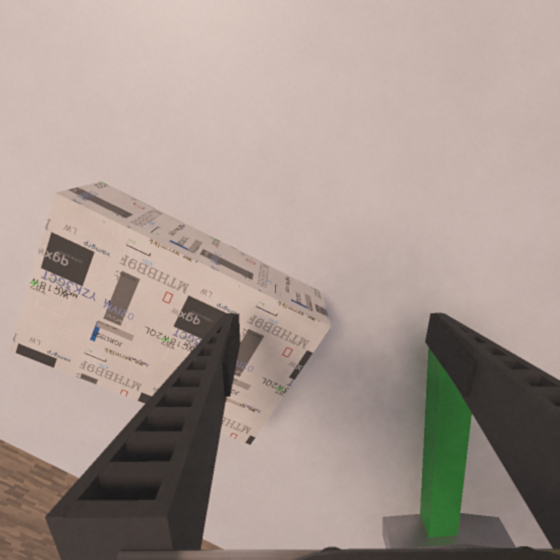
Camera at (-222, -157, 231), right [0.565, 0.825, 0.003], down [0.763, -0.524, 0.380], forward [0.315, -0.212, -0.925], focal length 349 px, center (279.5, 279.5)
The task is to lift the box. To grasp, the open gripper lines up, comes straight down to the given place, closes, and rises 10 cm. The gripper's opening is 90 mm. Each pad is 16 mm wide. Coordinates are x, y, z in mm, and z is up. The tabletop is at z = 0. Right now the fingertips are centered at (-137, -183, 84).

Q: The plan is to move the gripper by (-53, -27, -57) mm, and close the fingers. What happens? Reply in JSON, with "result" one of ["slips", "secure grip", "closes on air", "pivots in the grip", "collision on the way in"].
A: {"result": "collision on the way in"}

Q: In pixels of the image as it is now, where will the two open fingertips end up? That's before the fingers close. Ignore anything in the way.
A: (161, 238) and (311, 238)

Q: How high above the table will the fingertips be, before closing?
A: 27 mm

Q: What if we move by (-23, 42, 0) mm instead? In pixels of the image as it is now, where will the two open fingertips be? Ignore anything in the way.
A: (285, 242) and (491, 242)

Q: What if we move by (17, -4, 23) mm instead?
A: (250, 386) and (456, 386)

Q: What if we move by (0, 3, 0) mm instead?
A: (245, 324) and (433, 324)

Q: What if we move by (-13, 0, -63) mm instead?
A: (237, 262) and (379, 262)

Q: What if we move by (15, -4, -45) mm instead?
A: (256, 311) and (402, 311)

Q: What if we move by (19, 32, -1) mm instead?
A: (317, 322) and (503, 322)

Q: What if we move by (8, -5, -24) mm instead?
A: (245, 321) and (407, 321)

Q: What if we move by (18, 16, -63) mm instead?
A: (285, 286) and (423, 286)
